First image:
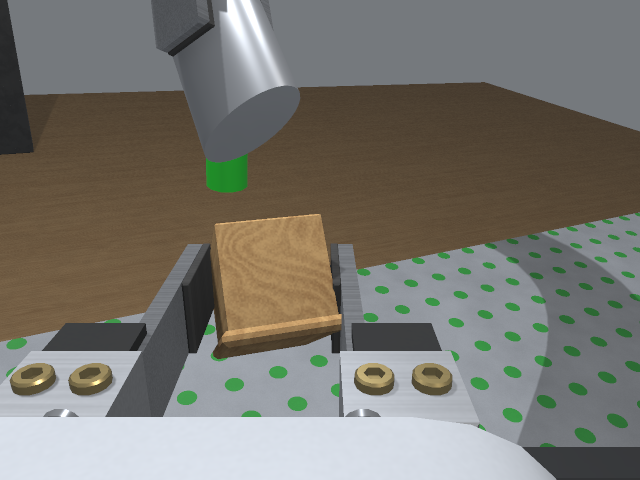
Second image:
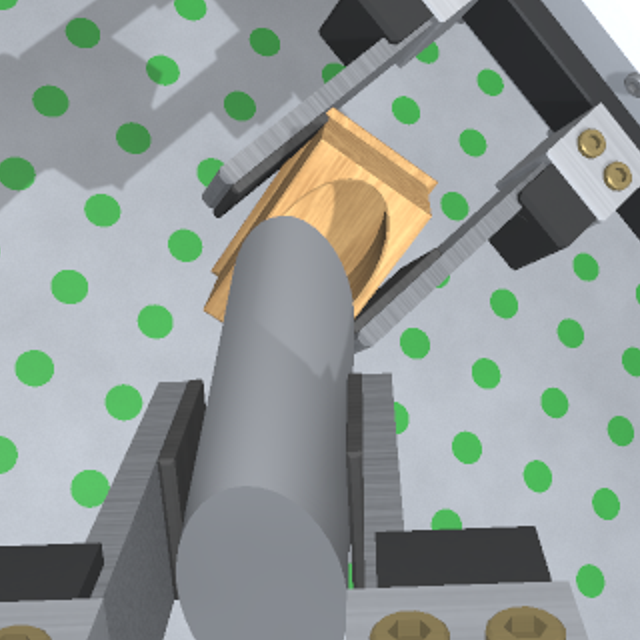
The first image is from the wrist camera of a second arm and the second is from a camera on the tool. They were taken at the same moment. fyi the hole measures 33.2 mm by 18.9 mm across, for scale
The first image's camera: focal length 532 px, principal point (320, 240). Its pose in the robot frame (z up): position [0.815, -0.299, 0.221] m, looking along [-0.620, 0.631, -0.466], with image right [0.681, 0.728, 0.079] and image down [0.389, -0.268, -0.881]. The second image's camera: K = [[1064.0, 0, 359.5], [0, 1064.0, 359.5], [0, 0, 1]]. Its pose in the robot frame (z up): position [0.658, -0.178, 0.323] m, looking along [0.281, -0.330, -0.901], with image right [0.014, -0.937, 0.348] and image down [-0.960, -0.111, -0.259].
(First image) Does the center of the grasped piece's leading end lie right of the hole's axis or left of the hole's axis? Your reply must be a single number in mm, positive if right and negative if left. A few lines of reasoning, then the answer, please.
Leading end at (251, 126), hole at (257, 241)
Gap along the axis ≈ 29.8 mm
Pushed straight in, it lands at (268, 239)
Its miss has a component of 10.6 px right
Scale that way ≈ 4.17 px/mm
Offset = 10.6 / 4.17 = 2.5 mm
Answer: 2.5
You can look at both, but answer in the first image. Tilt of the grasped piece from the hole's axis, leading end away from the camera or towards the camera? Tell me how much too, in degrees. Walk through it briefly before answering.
Leading end at (251, 126)
30 mm back along its center line: (218, 39)
If it were straight, that would be at (235, 24)
The difference has a component of 10.8 px away from the camera
At about 2.34 px/mm, that's 10.8 / 2.34 = 4.6 mm
Its tail end leans asin(4.6 / 30) = 9° that way, so its leading end points towards the camera
Answer: 9 degrees towards
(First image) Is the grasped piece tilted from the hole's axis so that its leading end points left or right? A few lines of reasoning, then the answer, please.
Leading end at (251, 126)
30 mm back along its center line: (218, 39)
If it were straight, that would be at (235, 24)
The difference has a component of 19.1 px left
At about 3.73 px/mm, that's 19.1 / 3.73 = 5.1 mm
Its tail end leans asin(5.1 / 30) = 10° that way, so its leading end points right
Answer: Right
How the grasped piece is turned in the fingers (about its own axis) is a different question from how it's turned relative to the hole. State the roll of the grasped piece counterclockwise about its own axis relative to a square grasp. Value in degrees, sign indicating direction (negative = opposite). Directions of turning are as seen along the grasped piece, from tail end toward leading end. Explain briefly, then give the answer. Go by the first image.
Across its leading end, its midline runs from (212, 161) to (294, 87)
Square in the fingers, that would run from (213, 161) to (293, 87)
So it's rolled about 1° counterclockwise
Answer: 1
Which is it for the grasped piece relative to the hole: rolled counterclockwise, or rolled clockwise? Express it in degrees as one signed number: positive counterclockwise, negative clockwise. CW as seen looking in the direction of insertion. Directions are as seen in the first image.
39
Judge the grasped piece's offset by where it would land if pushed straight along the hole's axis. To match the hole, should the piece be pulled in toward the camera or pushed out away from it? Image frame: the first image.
Pushed out
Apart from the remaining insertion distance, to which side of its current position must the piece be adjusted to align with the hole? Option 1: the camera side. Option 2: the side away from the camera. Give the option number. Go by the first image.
2
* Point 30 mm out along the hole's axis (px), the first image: (241, 128)
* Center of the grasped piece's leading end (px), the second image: (293, 313)
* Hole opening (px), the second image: (314, 265)
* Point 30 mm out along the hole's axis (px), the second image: (302, 328)
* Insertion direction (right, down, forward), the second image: [0.02, -0.39, 0.92]
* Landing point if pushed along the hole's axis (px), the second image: (307, 252)
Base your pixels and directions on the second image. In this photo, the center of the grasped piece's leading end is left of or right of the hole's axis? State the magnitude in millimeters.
1.7 mm left
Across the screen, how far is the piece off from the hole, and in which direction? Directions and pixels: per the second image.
1.7 mm to the left
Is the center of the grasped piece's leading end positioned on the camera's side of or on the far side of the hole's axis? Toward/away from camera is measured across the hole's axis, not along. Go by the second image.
Camera's side
